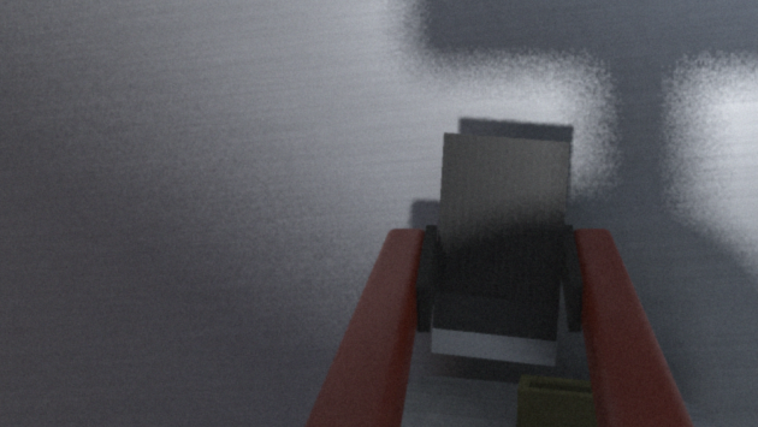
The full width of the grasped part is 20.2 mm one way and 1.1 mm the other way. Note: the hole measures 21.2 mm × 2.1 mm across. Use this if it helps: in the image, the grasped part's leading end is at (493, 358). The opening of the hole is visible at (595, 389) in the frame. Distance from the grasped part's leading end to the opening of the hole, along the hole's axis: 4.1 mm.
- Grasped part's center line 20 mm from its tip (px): (500, 235)
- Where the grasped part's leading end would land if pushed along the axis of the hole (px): (492, 381)
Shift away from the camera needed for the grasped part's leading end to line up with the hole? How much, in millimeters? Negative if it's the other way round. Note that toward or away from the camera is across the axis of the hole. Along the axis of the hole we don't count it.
-1
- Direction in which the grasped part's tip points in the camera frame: [-0.06, 1.00, 0.07]
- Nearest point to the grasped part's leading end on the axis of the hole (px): (596, 365)
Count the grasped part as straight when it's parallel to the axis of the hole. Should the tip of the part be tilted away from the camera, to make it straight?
Yes
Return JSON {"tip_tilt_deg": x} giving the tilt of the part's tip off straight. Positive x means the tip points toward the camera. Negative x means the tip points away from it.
{"tip_tilt_deg": 8}
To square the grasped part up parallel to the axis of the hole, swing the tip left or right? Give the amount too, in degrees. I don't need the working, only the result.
2° right
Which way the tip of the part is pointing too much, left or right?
It points too much to the left.
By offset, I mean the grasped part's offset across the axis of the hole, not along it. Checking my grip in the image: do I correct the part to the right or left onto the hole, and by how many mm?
Right, 17 mm
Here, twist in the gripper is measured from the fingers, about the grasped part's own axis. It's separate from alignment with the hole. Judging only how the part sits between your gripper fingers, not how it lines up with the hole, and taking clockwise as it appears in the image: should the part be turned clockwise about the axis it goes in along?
No
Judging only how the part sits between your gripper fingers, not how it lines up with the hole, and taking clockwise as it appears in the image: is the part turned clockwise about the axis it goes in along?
Yes
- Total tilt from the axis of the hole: 8°
